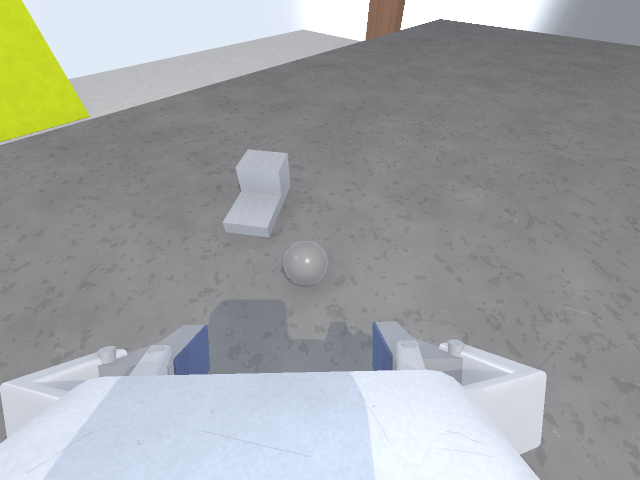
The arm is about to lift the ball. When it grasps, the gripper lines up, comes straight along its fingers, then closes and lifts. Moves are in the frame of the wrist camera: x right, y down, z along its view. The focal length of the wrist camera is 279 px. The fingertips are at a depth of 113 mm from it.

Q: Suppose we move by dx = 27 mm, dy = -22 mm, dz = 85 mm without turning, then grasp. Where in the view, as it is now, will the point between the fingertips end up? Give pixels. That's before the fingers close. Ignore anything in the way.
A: (341, 268)

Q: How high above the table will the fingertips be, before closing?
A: 13 mm

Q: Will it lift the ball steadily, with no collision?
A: No
